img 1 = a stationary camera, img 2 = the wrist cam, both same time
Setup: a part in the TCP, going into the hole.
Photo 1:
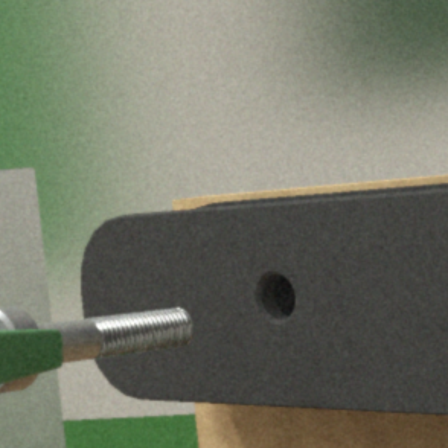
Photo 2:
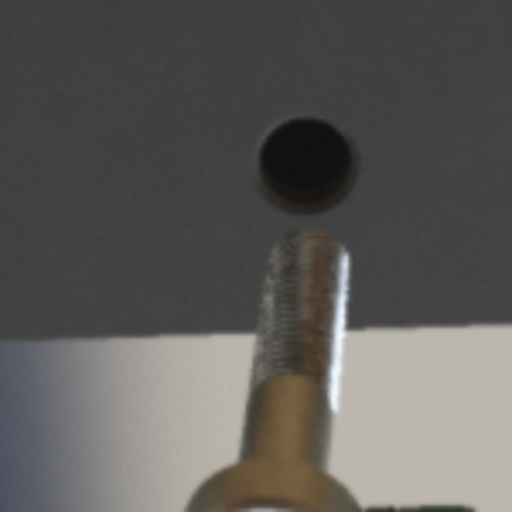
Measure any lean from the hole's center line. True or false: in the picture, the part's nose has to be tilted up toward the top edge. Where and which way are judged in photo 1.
True
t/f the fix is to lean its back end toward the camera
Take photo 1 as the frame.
false
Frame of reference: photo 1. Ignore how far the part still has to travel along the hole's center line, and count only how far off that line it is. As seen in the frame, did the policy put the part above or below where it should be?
Below
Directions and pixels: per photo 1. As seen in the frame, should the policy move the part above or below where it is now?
Above
